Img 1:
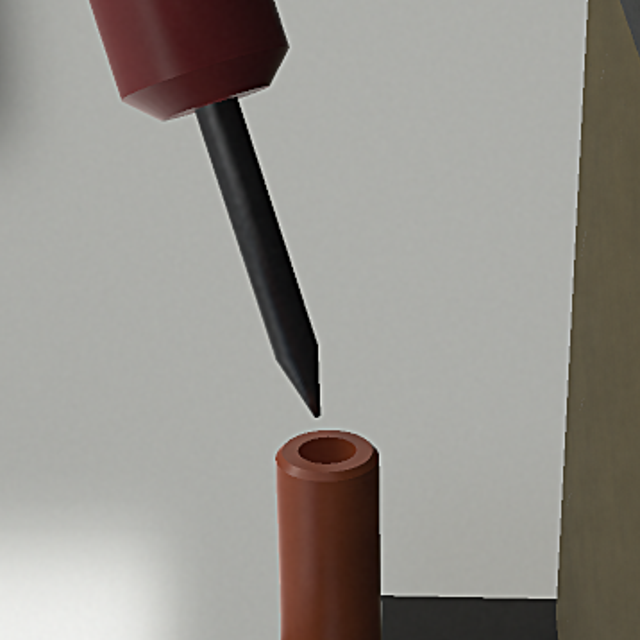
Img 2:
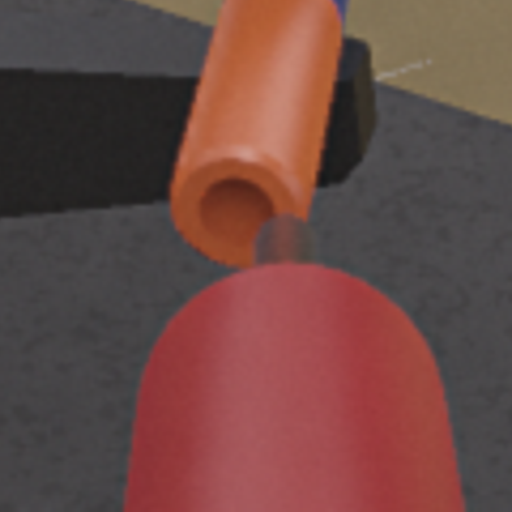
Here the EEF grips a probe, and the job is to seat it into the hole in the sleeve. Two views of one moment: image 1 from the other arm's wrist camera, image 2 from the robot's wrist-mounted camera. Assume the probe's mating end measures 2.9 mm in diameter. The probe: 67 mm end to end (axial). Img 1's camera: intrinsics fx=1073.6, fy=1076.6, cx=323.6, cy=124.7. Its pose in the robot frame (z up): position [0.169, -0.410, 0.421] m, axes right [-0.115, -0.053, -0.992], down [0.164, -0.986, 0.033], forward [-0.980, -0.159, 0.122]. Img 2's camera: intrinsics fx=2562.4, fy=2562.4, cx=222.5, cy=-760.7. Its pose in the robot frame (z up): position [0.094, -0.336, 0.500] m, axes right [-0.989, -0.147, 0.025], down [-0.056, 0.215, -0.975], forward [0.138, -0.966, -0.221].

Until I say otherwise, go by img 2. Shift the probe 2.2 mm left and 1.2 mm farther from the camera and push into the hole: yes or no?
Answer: No. Tilt the probe's tail end 4° left and 19° farther from the camera, pivoting on its tip. Then make that move, and guide it straight in.
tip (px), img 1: [317, 416]
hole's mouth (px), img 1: [327, 450]
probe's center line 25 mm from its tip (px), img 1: [197, 46]
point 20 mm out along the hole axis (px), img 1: [320, 132]
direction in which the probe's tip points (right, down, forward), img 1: [0.31, 0.95, 0.00]
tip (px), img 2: [286, 216]
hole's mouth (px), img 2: [237, 212]
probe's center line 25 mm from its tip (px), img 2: [291, 442]
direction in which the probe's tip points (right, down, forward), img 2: [0.02, 0.06, 1.00]
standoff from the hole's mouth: 1.1 mm
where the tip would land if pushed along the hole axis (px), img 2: [289, 201]
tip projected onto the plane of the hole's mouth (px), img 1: [317, 432]
